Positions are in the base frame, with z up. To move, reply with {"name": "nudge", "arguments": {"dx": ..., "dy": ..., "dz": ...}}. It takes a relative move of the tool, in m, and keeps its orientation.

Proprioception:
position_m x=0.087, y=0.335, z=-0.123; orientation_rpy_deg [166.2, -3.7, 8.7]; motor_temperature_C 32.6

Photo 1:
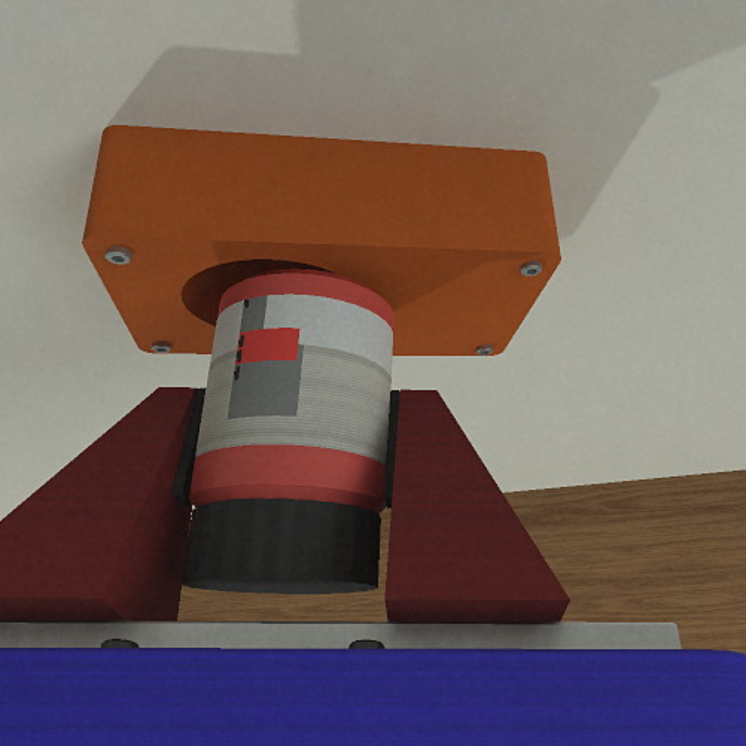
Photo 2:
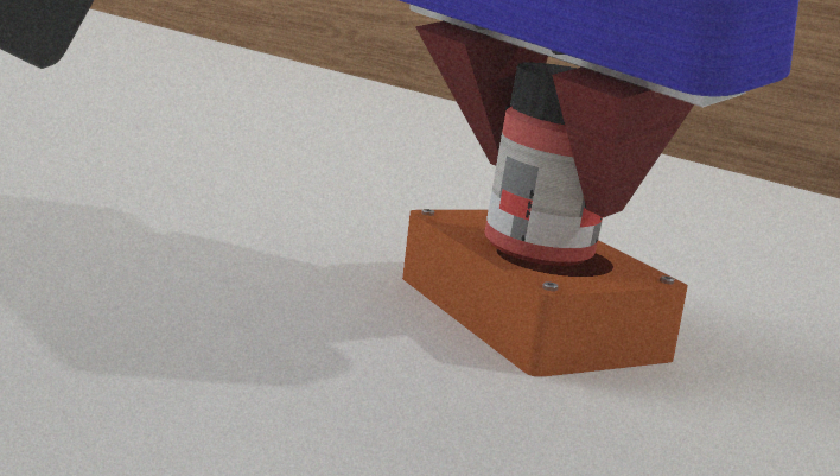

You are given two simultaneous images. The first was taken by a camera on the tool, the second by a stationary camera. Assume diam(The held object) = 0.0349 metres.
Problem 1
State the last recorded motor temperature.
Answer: 32.6 C
